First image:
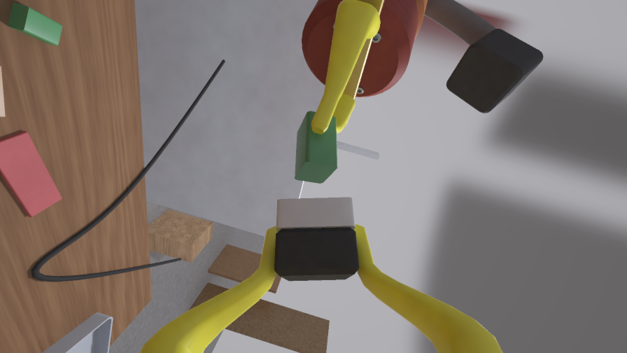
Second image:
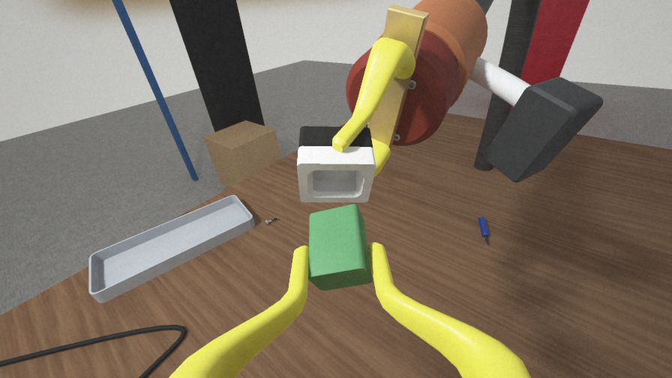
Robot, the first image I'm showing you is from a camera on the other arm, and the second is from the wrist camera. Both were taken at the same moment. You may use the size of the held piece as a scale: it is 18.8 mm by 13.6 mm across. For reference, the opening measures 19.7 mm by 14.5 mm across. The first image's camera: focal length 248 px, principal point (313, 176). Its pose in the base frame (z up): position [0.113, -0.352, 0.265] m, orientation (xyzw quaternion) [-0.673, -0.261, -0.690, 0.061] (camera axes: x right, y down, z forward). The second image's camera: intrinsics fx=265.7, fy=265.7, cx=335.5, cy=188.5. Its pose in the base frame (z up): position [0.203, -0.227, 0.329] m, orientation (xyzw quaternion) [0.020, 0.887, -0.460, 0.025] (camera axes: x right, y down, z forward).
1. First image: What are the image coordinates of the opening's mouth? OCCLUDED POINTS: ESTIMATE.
(315, 212)
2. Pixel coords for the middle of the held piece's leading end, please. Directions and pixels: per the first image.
(315, 173)
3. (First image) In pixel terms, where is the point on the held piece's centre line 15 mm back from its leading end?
(315, 143)
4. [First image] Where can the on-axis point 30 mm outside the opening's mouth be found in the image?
(313, 147)
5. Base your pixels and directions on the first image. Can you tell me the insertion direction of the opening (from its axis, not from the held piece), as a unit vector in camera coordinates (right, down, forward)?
[0.02, 0.90, -0.43]
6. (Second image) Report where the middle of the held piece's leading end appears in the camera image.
(337, 218)
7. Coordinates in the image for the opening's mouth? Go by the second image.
(335, 184)
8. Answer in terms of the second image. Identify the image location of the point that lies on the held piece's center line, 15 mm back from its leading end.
(339, 254)
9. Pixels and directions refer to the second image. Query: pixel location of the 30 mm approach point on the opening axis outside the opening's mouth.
(338, 250)
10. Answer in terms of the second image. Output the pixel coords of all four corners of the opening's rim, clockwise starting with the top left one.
(311, 173), (360, 173), (356, 195), (312, 195)
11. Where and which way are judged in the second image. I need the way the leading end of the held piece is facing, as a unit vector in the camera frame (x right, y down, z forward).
[-0.05, -0.76, 0.64]
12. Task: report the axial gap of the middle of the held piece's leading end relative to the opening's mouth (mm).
16.8 mm
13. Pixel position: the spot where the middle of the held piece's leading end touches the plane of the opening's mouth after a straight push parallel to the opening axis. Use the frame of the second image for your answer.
(336, 184)
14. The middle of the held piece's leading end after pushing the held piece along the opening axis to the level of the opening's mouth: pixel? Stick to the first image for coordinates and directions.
(316, 211)
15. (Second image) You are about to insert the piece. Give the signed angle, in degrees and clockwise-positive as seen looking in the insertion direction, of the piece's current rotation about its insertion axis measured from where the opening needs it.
-20°
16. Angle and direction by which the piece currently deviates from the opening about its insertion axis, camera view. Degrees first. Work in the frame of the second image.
20° counterclockwise
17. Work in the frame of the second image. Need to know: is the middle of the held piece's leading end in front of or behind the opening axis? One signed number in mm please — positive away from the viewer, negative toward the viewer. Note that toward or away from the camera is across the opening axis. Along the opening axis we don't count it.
-0.3
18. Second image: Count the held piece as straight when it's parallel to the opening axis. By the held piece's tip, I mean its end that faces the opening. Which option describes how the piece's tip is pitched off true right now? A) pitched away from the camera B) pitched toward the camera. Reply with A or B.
A
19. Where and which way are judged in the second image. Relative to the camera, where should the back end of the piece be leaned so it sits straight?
Away from the camera
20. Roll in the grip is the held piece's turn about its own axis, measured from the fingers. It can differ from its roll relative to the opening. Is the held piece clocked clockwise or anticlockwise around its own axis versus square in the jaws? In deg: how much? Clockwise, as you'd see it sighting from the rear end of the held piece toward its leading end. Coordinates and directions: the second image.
Anticlockwise, 16 degrees
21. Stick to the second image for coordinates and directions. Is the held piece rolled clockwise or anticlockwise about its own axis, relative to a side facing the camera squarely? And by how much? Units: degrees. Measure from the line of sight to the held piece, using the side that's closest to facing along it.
Anticlockwise, 15 degrees
